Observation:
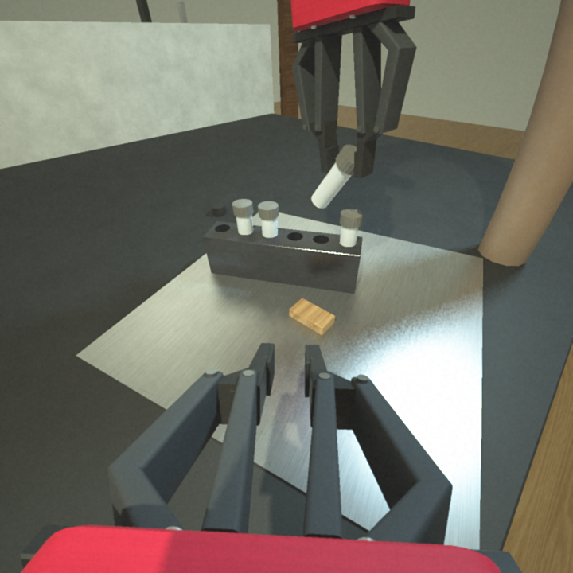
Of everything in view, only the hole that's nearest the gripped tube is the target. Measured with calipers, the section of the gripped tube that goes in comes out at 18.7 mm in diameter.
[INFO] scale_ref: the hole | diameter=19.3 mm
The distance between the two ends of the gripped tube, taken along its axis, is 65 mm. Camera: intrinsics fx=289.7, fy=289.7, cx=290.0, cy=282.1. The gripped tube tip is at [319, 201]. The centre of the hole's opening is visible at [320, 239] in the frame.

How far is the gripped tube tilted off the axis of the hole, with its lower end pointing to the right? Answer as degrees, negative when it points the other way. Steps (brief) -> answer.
Lower end at [319, 201]
50 mm back along its center line: [344, 167]
If it were straight, that would be at [321, 151]
The difference has a component of 23.7 px to the right
At about 1.09 px/mm, that's 23.7 / 1.09 = 21.7 mm
Its top leans asin(21.7 / 50) = 26° that way, so its lower end points to the left
Answer: -26
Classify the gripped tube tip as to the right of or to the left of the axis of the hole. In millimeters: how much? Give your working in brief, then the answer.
Lower end at [319, 201], hole at [320, 239]
Gap along the axis ≈ 49.0 mm
Pushed straight in, it lands at [317, 241]
Its miss has a component of 3.8 px to the left
Scale that way ≈ 0.86 px/mm
Offset = 3.8 / 0.86 = 4.4 mm
Answer: Left, 4.4 mm
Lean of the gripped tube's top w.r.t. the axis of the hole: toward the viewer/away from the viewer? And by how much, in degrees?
Toward, 23 degrees
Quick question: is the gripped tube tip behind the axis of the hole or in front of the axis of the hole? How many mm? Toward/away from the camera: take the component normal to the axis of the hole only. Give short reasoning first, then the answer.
Lower end at [319, 201], hole at [320, 239]
Gap along the axis ≈ 49.0 mm
Pushed straight in, it lands at [317, 241]
Its miss has a component of 2.1 px toward the viewer
Scale that way ≈ 0.46 px/mm
Offset = 2.1 / 0.46 = 4.6 mm
Answer: In front, 4.6 mm
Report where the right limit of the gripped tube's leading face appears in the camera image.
[326, 204]
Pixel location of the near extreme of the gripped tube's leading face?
[317, 207]
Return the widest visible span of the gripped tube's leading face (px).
16 px
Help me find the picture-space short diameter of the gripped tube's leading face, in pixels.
11 px
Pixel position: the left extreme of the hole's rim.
[312, 238]
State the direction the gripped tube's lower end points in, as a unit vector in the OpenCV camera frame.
[-0.38, 0.38, 0.84]
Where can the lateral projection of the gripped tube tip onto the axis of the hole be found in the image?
[323, 199]
